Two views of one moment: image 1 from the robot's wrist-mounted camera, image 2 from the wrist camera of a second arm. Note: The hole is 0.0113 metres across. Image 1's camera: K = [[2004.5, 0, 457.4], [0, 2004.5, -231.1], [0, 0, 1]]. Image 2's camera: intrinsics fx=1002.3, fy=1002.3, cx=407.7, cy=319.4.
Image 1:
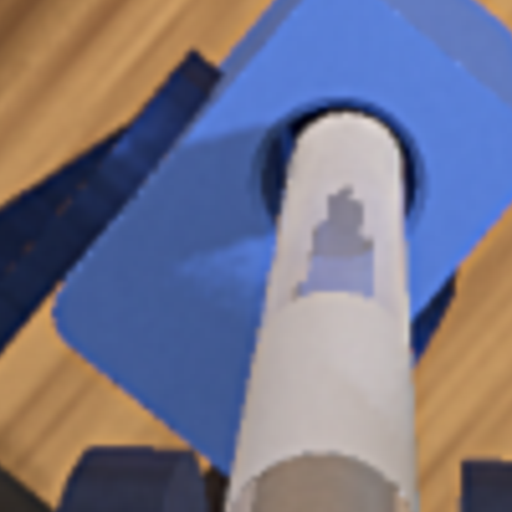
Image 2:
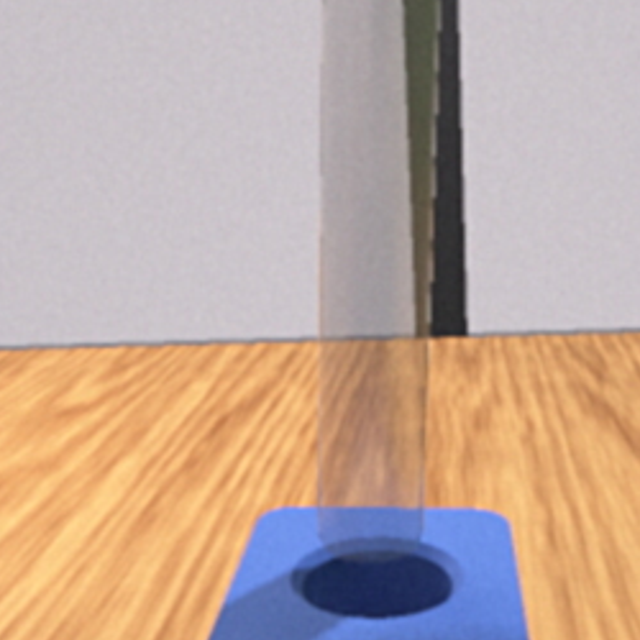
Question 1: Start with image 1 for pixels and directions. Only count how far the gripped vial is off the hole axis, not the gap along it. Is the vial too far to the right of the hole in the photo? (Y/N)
Y

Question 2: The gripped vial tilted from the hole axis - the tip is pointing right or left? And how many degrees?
left, 2°

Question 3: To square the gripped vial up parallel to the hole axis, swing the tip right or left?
right

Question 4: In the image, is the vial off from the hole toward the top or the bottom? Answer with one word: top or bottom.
top

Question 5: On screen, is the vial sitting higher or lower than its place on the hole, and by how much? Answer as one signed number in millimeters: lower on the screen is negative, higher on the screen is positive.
+2 mm
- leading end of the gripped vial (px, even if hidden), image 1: [346, 165]
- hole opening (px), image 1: [338, 185]
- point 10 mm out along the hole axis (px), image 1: [330, 222]
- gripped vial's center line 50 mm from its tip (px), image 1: [328, 428]
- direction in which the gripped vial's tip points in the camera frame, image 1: [-0.04, -0.05, 1.00]
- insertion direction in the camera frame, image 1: [-0.01, -0.05, 1.00]
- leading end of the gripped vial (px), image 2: [369, 541]
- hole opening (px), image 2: [377, 574]
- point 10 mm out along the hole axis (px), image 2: [376, 447]
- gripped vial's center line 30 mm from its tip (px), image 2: [377, 139]
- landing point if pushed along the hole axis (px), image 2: [370, 562]
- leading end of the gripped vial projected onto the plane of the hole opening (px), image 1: [347, 159]

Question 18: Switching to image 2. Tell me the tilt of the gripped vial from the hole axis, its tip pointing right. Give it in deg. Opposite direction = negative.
-1
